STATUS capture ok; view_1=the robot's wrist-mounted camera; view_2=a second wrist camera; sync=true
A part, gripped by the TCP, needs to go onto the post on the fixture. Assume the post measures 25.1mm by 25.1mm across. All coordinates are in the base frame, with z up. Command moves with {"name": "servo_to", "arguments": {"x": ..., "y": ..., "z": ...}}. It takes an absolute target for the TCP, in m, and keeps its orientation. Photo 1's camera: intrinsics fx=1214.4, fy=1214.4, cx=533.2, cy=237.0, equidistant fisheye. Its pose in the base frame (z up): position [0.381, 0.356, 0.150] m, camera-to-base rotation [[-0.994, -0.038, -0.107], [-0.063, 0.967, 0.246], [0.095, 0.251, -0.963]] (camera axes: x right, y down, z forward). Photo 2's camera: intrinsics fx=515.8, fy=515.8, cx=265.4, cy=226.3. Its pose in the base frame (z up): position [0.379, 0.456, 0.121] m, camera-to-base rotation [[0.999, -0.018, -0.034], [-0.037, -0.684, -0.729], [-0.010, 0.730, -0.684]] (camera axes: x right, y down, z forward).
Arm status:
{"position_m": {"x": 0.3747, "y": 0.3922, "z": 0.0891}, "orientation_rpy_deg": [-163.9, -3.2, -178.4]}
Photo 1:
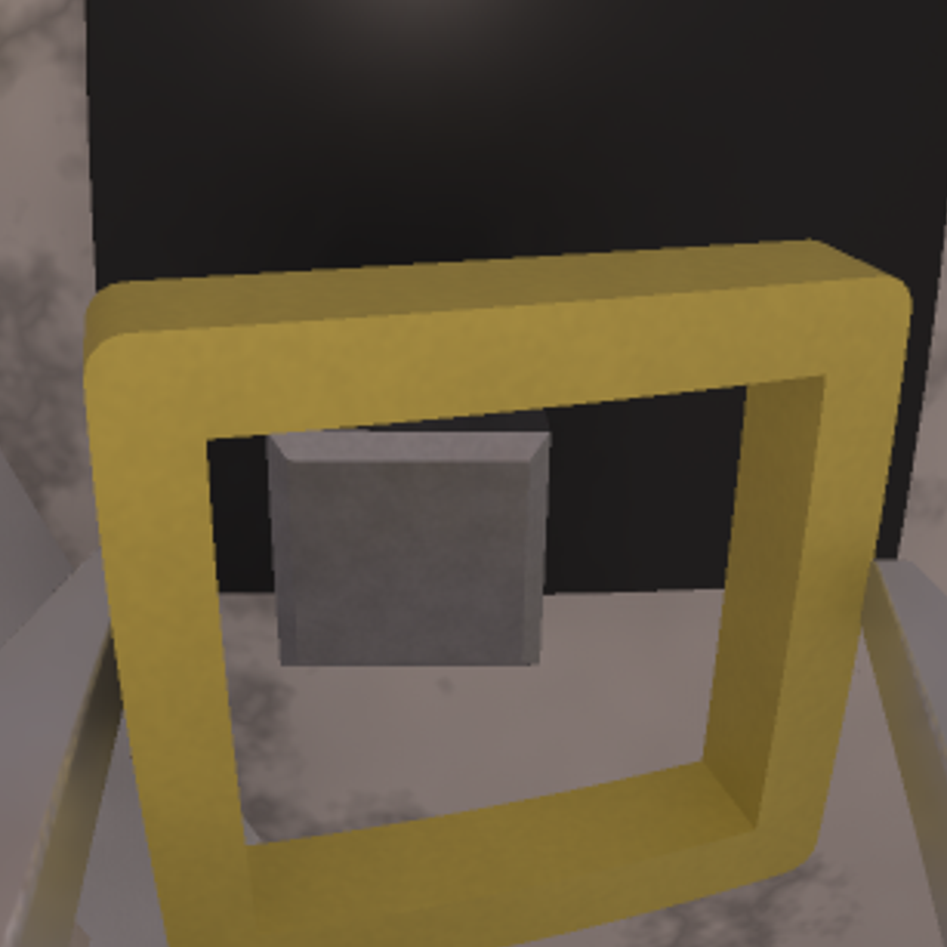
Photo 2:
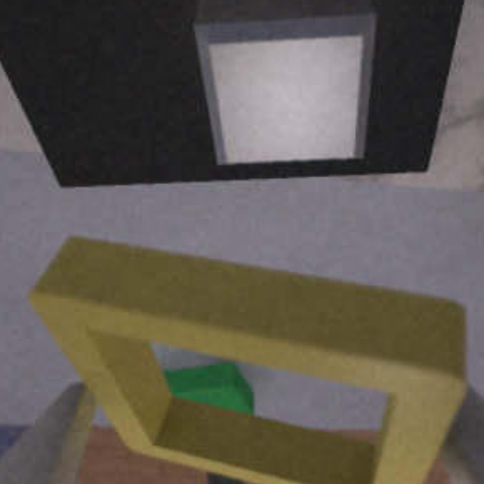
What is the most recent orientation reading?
[-163.9, -3.2, -178.4]

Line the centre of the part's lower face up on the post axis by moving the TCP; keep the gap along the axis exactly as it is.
{"name": "servo_to", "arguments": {"x": 0.3788, "y": 0.4093, "z": 0.0891}}
